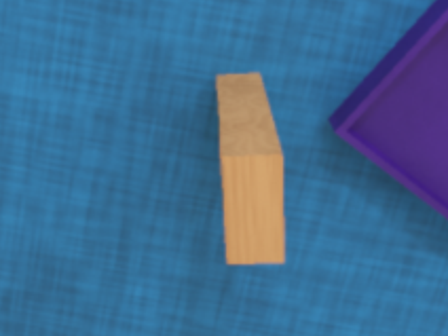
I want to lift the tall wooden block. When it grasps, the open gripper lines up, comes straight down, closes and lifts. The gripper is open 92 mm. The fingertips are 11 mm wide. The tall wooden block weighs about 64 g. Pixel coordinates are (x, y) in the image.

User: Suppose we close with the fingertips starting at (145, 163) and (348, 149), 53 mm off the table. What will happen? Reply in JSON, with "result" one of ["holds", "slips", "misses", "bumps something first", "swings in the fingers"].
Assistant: {"result": "holds"}
